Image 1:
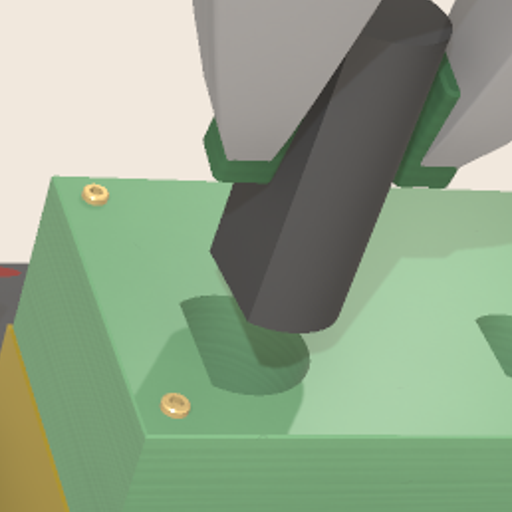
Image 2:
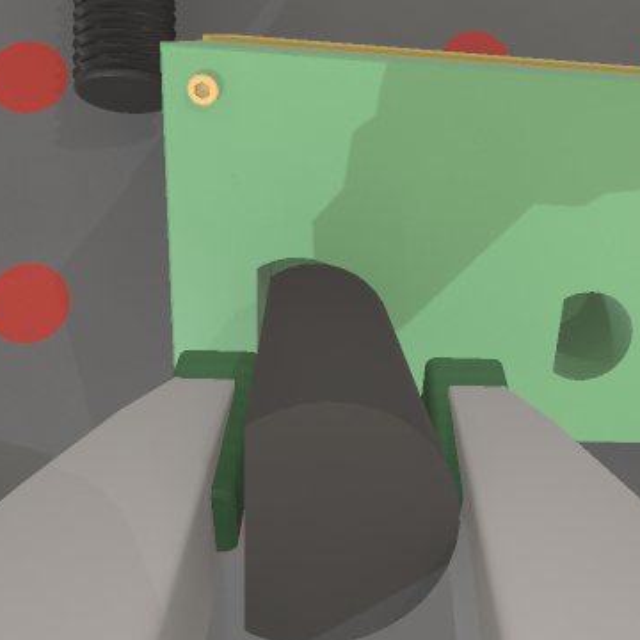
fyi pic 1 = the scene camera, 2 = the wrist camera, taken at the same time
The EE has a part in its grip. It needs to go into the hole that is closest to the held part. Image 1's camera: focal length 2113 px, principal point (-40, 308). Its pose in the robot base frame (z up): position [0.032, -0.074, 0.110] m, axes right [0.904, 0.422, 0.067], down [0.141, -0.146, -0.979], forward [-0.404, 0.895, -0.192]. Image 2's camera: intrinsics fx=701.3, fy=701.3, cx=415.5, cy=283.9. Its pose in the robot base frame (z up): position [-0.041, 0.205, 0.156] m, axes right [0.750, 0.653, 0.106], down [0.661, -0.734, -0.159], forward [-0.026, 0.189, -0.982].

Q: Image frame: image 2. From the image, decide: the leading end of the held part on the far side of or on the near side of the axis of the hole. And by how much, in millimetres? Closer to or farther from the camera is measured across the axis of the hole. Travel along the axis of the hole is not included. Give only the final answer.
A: 2 mm to the near side
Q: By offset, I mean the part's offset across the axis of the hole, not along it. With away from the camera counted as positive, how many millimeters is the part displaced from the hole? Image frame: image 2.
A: -2 mm
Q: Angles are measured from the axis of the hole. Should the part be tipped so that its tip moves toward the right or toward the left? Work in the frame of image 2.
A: Its tip should move toward the right.
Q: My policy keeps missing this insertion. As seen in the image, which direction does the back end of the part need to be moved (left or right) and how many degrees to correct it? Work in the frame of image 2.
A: Left, 3 degrees
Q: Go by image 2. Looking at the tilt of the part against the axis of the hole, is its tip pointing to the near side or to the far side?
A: Far side
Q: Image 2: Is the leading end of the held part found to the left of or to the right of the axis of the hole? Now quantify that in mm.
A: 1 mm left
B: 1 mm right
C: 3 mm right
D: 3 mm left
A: C
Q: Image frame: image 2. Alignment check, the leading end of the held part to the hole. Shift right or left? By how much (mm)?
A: 3 mm left
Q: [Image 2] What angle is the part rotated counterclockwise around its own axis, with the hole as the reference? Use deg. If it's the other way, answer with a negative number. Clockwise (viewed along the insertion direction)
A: 0
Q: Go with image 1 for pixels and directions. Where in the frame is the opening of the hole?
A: (236, 344)
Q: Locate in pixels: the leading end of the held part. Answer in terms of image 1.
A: (267, 288)
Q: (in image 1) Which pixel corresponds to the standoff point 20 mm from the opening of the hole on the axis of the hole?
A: (274, 233)
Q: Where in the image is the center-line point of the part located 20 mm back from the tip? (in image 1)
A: (312, 167)
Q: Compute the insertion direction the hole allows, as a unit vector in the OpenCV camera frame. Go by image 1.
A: [-0.18, 0.76, 0.63]
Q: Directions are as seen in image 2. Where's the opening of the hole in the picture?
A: (298, 326)
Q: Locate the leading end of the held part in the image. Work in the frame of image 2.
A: (314, 338)
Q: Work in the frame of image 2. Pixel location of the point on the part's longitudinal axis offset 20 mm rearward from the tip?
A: (318, 398)
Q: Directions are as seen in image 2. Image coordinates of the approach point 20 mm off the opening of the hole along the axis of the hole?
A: (286, 390)
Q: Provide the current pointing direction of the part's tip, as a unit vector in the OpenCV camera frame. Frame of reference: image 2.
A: [-0.15, -0.25, 0.95]
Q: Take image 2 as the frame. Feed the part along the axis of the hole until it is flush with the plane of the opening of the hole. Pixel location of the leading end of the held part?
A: (318, 314)
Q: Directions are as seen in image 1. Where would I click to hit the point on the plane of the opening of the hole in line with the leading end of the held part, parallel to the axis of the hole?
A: (251, 335)
